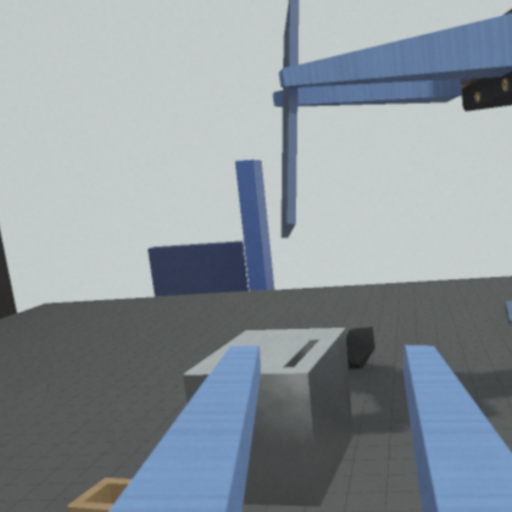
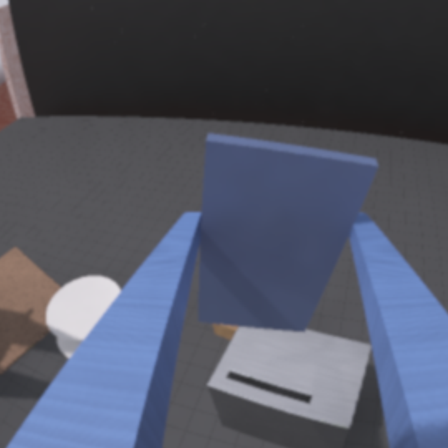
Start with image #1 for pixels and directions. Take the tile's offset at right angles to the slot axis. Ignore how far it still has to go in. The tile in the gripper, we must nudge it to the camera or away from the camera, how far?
Away from the camera, 4.9 mm.
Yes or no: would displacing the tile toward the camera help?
No
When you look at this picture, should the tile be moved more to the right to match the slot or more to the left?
right
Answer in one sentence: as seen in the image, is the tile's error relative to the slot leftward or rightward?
Its error is leftward.
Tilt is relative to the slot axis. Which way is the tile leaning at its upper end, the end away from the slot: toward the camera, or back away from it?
Back away from it
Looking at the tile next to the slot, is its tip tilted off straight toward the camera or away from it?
Its tip is tilted off toward the camera.
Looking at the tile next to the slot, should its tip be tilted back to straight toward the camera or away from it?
Its tip should be tilted back away from the camera.
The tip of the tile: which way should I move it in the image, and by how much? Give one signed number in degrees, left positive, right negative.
-6°
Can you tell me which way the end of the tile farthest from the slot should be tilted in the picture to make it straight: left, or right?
Left
